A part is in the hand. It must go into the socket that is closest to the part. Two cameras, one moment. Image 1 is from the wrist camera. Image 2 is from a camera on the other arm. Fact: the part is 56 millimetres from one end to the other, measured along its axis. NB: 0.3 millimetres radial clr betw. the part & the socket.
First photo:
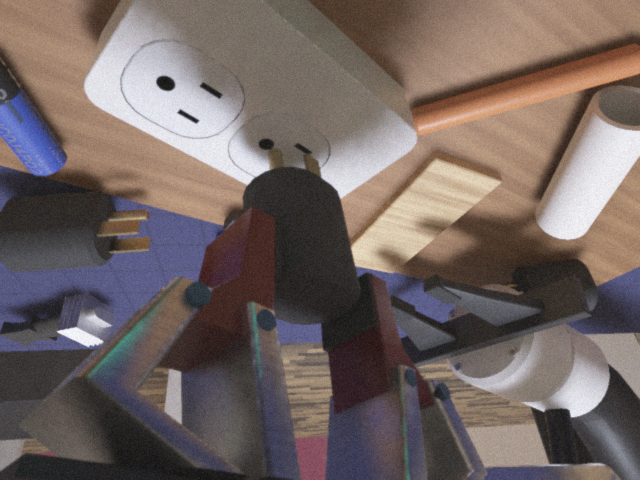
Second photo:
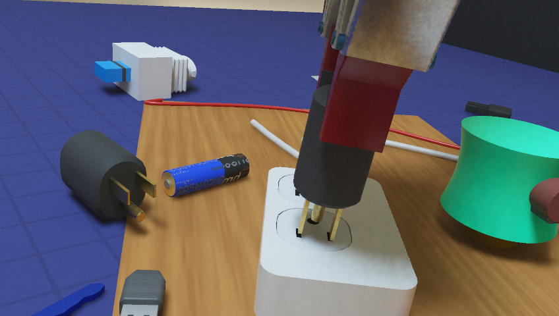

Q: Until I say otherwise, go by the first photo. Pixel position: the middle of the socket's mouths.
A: [279, 152]
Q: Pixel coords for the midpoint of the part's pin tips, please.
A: [287, 161]
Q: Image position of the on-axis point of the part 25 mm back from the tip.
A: [294, 216]
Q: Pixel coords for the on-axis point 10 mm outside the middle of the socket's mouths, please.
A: [280, 174]
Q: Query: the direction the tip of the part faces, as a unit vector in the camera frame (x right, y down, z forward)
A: [-0.13, -0.79, 0.60]
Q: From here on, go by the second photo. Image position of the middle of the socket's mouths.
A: [313, 228]
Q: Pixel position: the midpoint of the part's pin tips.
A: [315, 227]
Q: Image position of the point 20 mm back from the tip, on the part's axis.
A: [327, 183]
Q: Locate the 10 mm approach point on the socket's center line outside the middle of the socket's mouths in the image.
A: [317, 206]
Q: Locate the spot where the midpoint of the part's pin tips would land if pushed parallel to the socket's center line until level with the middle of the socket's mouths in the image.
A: [314, 232]
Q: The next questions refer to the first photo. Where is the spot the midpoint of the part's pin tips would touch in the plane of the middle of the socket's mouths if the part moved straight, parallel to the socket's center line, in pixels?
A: [287, 156]
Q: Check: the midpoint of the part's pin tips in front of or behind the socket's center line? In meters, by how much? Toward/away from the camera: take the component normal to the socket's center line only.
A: behind, 0.0018 m
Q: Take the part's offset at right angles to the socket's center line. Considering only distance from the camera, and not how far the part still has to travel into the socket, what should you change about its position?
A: Move it closer to the camera
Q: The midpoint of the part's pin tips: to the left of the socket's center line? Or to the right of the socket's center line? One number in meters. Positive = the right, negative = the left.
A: 0.0025
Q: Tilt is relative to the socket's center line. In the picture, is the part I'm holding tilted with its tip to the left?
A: Yes
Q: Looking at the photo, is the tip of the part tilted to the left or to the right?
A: To the left.
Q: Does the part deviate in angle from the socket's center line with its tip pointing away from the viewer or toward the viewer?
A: away
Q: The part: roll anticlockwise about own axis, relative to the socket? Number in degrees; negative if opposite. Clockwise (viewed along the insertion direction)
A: -3
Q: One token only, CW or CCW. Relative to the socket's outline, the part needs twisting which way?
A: CCW
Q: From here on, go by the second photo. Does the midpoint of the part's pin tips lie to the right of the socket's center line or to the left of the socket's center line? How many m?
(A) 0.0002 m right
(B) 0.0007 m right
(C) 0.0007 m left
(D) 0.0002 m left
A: B
